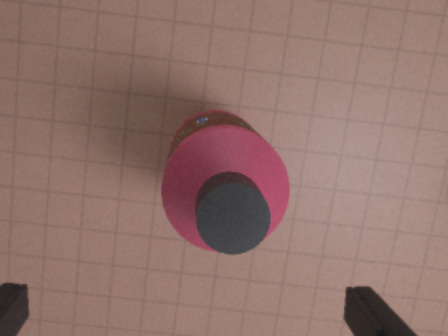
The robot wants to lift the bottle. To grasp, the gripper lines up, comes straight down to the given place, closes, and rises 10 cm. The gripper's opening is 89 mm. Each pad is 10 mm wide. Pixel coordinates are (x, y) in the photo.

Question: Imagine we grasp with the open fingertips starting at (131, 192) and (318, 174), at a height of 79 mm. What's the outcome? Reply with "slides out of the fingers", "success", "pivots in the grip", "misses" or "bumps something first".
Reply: success
